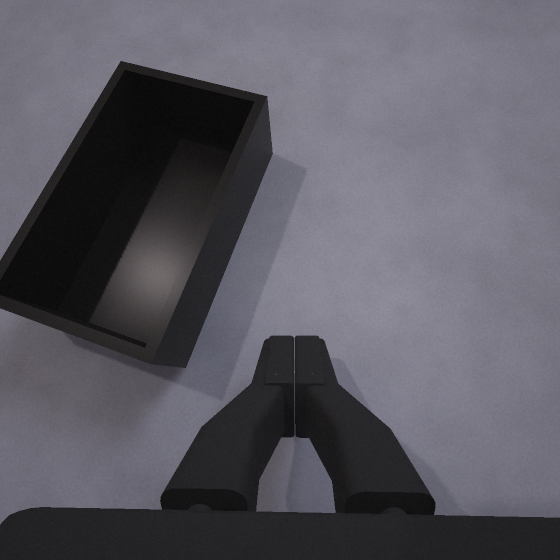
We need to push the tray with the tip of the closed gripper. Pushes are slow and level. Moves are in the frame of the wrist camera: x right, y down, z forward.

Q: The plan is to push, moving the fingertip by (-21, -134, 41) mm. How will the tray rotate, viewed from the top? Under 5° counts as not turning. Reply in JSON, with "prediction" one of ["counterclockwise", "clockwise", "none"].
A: {"prediction": "counterclockwise"}

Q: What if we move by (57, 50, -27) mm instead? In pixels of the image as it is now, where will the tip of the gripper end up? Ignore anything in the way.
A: (492, 554)

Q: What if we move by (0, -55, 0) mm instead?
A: (294, 213)

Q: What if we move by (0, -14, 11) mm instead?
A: (293, 319)

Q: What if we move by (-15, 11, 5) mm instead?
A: (254, 384)
